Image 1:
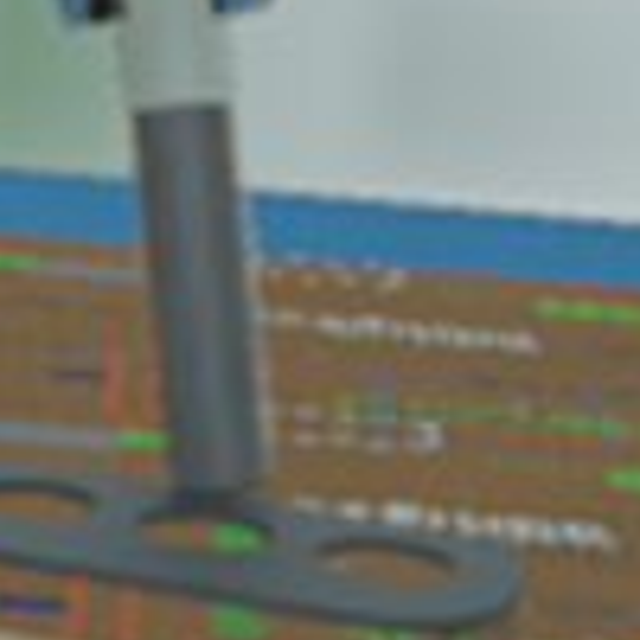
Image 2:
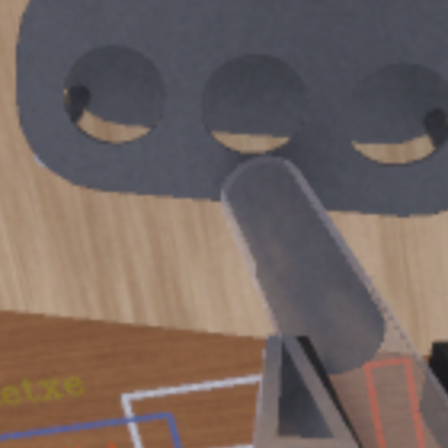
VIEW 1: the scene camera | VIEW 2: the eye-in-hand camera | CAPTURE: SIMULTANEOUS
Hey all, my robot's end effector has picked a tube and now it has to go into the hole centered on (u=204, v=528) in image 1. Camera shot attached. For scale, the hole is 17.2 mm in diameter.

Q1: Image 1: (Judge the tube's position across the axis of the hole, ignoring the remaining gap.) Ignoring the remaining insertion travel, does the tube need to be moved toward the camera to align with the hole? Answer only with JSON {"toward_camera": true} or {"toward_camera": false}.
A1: {"toward_camera": true}

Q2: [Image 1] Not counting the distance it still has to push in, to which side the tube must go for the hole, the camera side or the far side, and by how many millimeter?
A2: To the camera side, 15 mm.

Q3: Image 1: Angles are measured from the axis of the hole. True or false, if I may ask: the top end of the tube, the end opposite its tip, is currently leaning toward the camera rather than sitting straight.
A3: False

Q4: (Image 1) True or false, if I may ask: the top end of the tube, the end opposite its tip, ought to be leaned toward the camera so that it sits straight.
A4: True
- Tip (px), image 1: (219, 486)
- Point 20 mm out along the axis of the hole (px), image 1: (218, 368)
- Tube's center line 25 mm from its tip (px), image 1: (199, 290)
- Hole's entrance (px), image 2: (253, 105)
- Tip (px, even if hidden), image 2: (261, 193)
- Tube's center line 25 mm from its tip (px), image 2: (295, 256)
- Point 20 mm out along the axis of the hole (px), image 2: (252, 144)
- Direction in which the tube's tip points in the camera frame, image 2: [0.01, -0.41, 0.91]
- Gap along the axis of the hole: 1 mm
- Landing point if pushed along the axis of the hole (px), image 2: (261, 191)
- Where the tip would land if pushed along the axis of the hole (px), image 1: (218, 496)

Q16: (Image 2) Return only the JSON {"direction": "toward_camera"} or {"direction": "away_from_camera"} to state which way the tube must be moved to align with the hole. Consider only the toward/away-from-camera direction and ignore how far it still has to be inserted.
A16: {"direction": "toward_camera"}

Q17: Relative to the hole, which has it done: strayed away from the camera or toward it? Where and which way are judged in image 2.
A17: away
